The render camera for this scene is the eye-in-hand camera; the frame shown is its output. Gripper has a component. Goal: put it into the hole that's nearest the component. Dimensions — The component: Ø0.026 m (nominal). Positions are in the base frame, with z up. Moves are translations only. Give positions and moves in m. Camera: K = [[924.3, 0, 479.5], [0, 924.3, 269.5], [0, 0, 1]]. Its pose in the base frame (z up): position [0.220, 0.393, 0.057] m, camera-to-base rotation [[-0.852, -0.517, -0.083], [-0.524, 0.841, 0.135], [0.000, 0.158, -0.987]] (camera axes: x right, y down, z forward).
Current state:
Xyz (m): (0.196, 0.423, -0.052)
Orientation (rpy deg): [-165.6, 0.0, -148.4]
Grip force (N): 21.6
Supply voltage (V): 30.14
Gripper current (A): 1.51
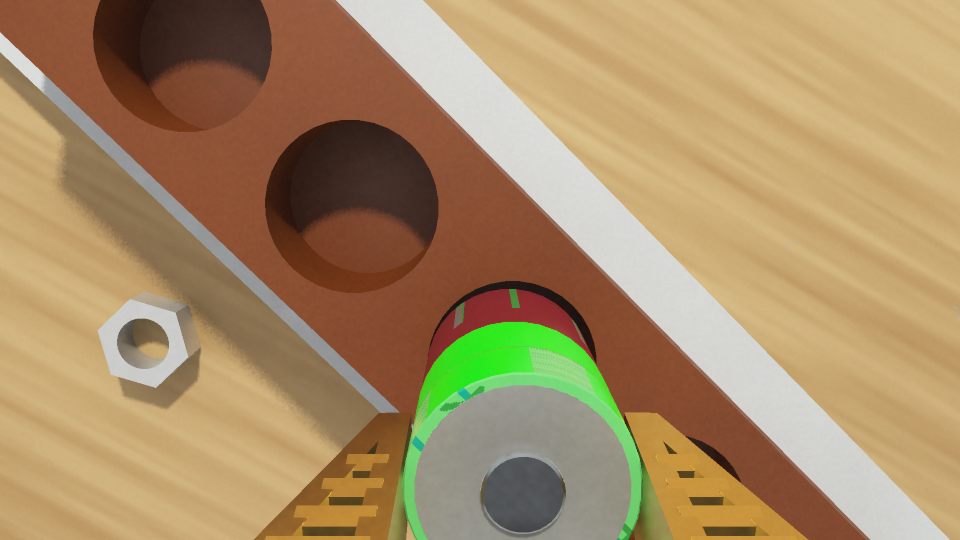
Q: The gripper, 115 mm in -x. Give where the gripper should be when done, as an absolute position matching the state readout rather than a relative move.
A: (0.081, 0.423, -0.052)
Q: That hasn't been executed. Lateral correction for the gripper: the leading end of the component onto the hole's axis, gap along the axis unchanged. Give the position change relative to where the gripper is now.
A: (-0.001, 0.000, 0.000)
